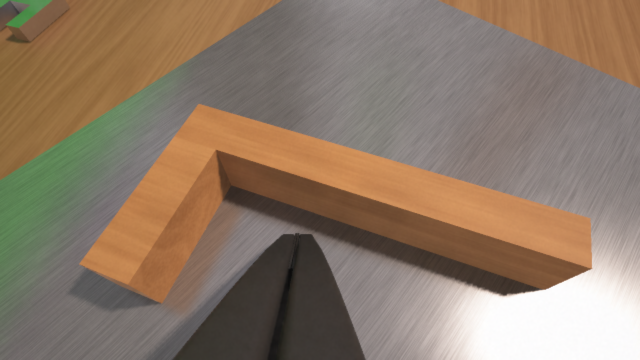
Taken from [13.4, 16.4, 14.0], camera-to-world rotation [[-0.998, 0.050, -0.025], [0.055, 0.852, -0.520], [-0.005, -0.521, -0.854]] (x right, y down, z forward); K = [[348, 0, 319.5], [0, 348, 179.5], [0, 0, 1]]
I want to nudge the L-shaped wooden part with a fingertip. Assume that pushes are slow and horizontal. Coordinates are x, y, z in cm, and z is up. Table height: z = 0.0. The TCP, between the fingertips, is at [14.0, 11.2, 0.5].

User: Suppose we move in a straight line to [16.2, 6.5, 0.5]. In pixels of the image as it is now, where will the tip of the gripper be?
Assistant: [249, 154]

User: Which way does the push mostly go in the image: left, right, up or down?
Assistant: up

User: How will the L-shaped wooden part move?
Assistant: It slides, and turns clockwise by about 10° (seen from above).

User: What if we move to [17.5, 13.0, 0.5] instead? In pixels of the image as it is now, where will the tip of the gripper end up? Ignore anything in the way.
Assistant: [206, 294]

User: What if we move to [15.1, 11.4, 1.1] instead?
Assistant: [269, 246]
